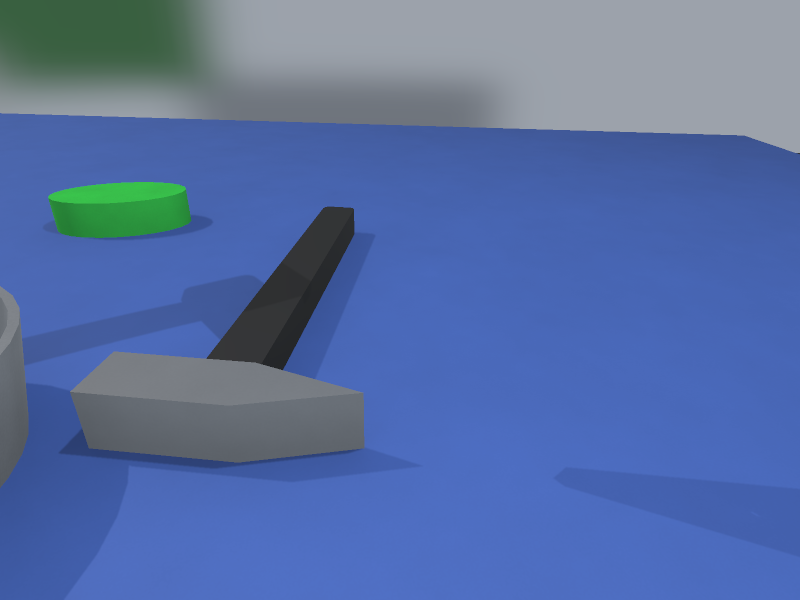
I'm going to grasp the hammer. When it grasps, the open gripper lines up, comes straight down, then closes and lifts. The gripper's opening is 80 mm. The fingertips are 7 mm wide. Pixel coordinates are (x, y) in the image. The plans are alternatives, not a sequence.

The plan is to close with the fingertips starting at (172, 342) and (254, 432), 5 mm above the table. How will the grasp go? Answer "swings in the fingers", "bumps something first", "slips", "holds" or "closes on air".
bumps something first

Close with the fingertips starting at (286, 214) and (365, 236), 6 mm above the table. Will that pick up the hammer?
No.
